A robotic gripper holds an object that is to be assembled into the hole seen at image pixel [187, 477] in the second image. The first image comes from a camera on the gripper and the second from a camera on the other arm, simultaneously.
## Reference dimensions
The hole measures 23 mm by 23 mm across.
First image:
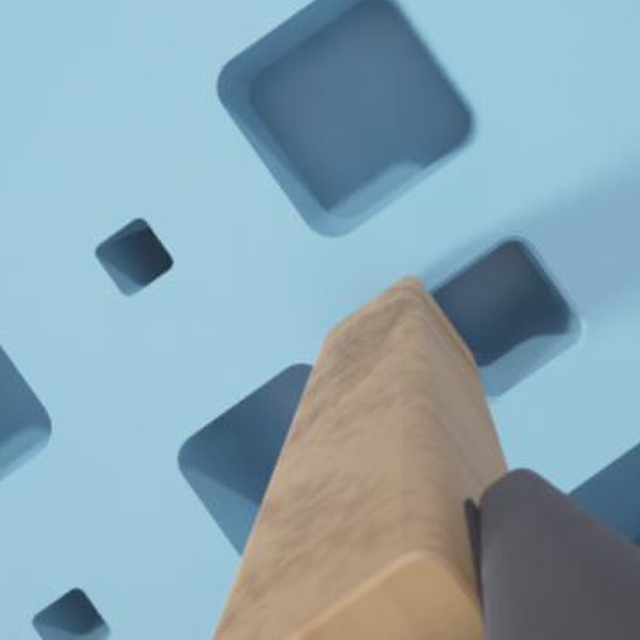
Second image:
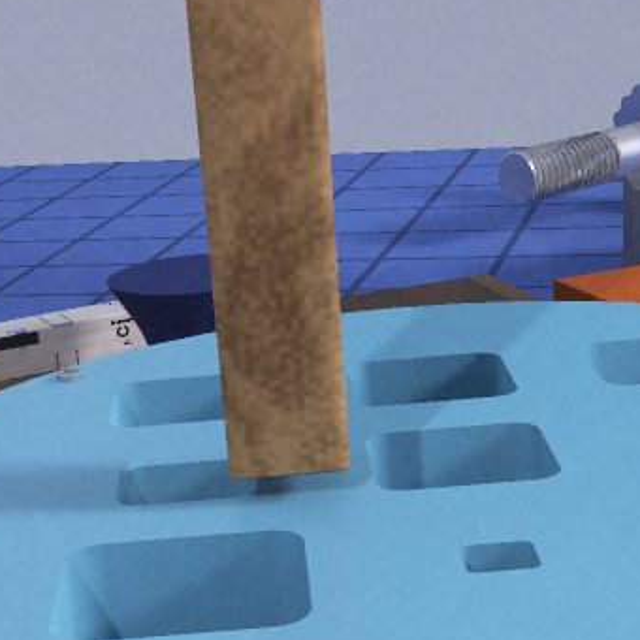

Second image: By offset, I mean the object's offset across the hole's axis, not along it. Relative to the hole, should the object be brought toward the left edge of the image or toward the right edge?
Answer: It should be brought toward the left edge.
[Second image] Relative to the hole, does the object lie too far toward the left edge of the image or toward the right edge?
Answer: It lies too far toward the right edge.
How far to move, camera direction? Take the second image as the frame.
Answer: 8.1 mm away from the camera.
